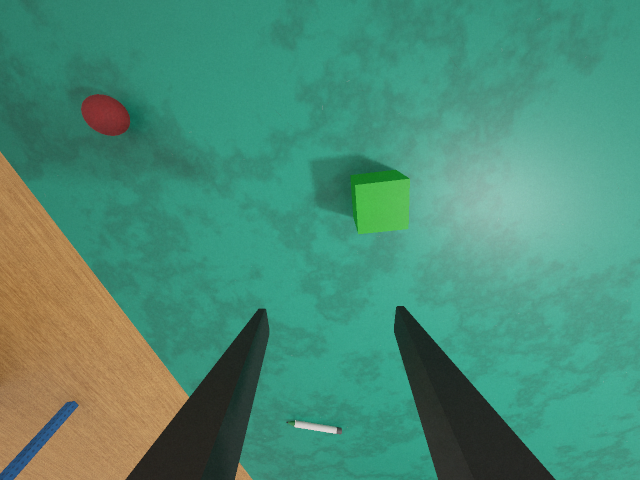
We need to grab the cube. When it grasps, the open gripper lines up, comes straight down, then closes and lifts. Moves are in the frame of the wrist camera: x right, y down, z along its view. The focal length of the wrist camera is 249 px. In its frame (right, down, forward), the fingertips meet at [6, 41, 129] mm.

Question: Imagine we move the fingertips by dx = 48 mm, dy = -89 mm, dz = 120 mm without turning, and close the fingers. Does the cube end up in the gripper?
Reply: Yes

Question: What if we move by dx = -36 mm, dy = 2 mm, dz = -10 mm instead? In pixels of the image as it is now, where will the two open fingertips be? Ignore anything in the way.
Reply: [188, 331] and [324, 329]

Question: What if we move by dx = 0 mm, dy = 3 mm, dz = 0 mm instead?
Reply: [267, 324] and [394, 323]
